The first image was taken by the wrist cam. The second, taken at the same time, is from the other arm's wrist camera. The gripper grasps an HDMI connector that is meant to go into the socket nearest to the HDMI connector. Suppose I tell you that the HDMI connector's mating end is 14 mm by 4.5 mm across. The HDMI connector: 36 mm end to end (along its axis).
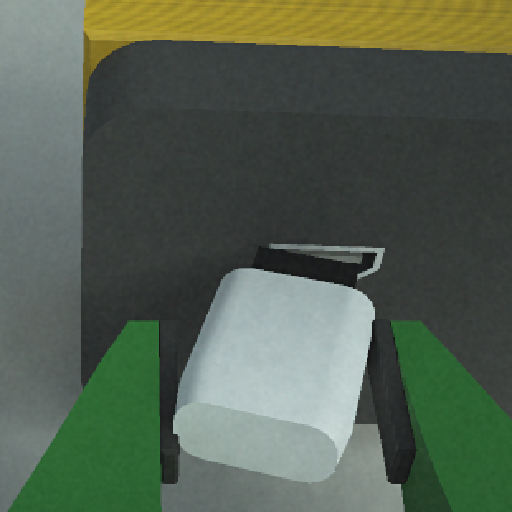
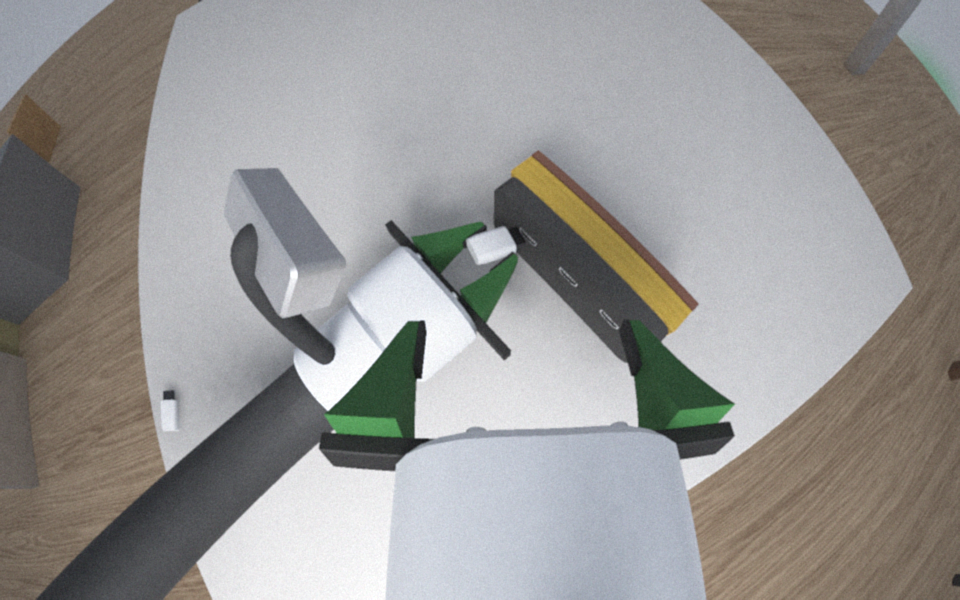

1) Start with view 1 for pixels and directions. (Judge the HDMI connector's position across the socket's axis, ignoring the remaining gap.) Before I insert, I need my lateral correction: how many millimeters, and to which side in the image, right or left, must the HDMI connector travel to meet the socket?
2.4 mm, right

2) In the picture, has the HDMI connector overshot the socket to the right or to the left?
It has overshot to the left.

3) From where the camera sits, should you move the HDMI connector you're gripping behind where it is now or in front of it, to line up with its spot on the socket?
Behind

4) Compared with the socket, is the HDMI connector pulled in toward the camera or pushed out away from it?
Pulled in

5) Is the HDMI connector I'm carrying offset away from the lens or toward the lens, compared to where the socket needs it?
It's offset toward the lens.

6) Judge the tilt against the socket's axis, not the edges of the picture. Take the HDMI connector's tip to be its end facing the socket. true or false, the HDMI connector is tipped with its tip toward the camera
false

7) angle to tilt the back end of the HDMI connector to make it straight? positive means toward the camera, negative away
-15°

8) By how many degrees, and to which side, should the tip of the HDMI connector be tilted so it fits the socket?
14° to the left

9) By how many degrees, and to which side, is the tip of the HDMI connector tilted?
14° to the right

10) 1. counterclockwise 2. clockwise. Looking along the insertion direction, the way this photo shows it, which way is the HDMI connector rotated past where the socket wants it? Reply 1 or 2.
1

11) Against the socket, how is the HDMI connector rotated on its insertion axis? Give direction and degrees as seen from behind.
Anticlockwise 3°

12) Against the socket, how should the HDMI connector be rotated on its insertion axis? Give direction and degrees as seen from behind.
Clockwise 3°
